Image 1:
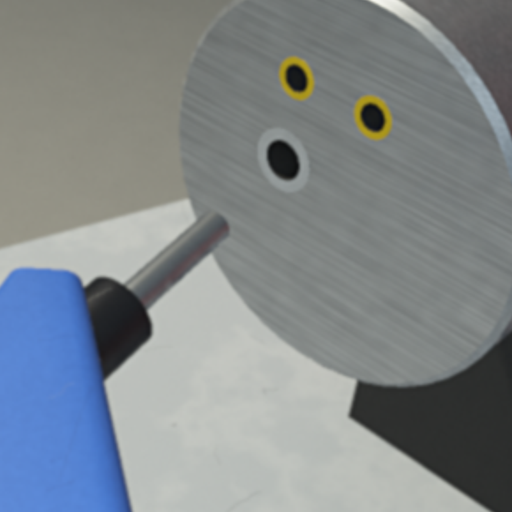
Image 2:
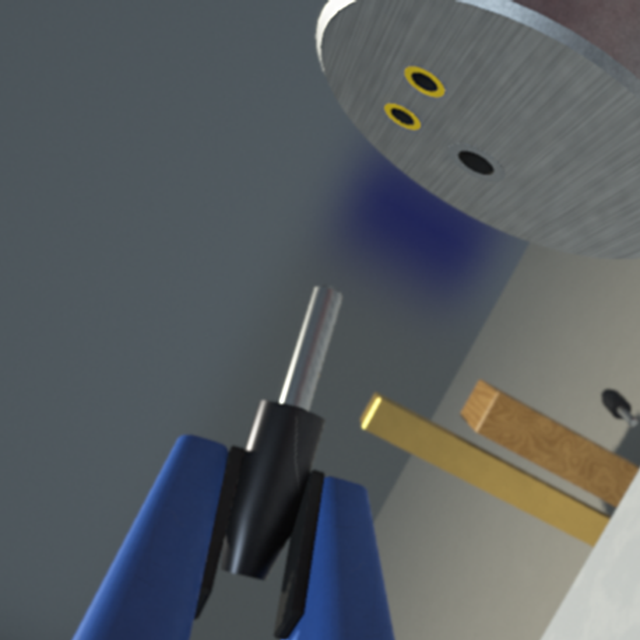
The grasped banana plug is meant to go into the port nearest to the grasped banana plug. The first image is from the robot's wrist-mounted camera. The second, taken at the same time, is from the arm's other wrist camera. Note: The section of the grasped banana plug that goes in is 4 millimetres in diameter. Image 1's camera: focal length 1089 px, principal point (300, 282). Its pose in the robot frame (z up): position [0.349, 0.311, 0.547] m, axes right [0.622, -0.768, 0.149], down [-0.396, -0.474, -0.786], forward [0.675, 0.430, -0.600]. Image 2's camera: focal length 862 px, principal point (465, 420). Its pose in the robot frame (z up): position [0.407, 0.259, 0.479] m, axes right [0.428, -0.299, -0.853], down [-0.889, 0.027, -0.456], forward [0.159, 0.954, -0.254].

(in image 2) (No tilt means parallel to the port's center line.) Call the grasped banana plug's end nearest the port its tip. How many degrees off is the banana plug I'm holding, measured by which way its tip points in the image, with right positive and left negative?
-10°

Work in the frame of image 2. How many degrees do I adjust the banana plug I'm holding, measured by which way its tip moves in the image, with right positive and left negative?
10°

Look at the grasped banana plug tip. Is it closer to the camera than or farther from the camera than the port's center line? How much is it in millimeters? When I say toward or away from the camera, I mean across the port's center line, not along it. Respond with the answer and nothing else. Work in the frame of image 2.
2 mm closer

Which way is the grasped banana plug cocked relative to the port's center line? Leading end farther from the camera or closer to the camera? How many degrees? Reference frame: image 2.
5 deg farther

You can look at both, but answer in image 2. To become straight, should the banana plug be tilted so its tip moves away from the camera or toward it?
It should be tilted so its tip moves toward the camera.

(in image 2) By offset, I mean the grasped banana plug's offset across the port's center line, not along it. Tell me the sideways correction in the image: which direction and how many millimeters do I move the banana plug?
Left, 2 mm

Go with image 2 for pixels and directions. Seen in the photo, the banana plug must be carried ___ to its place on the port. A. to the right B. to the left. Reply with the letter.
B
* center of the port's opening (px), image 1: (372, 117)
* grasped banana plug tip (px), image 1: (219, 222)
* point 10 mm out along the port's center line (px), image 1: (330, 139)
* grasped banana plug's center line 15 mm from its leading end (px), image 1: (138, 294)
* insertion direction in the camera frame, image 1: [0.62, -0.40, 0.67]
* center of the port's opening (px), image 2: (424, 81)
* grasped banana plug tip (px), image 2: (329, 288)
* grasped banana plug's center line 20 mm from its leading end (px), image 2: (288, 426)
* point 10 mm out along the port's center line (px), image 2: (394, 138)
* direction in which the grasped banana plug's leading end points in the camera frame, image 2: [0.25, -0.95, 0.21]
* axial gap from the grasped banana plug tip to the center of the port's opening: 35 mm
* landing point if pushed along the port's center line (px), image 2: (438, 81)
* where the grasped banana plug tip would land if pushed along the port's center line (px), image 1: (384, 134)
